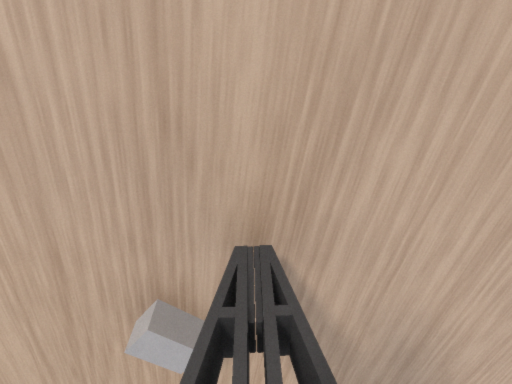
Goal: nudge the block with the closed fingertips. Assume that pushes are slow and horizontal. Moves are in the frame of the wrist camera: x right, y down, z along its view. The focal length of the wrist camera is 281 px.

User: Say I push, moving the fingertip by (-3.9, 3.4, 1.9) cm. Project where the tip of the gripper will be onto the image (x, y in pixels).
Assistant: (166, 327)

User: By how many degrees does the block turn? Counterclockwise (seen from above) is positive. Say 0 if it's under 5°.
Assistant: 41

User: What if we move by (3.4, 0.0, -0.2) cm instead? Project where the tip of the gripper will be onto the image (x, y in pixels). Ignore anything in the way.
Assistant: (346, 262)

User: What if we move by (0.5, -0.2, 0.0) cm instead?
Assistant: (265, 254)

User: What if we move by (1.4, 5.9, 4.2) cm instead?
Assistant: (281, 353)
